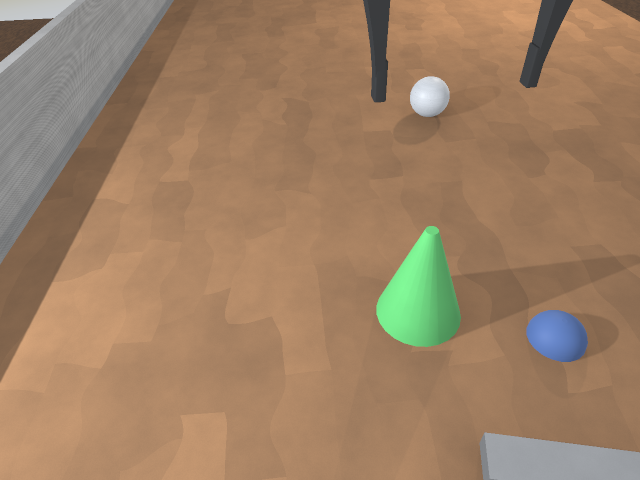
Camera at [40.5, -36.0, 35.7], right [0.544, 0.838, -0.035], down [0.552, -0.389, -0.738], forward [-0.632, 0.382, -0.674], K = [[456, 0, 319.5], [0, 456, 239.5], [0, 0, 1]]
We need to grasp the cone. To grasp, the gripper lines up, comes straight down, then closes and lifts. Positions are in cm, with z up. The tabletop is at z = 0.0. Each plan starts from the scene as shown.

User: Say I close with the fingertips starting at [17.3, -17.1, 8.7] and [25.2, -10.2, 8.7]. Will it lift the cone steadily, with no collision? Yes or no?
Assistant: Yes

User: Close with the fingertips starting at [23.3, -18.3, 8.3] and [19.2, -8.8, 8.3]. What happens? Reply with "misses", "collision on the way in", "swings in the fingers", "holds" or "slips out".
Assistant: holds

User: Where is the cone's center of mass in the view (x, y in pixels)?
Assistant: [421, 291]

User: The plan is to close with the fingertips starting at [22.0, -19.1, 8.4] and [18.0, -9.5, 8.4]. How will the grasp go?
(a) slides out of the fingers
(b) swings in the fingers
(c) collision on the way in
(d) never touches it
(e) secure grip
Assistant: a

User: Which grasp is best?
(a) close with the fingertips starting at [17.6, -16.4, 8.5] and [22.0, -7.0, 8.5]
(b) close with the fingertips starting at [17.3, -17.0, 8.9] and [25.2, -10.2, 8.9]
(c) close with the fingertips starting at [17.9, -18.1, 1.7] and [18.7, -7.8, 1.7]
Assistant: (b)

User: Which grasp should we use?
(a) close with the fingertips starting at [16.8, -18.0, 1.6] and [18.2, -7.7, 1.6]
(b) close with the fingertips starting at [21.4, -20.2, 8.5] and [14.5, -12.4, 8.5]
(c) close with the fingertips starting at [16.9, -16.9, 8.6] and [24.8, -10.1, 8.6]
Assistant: (c)
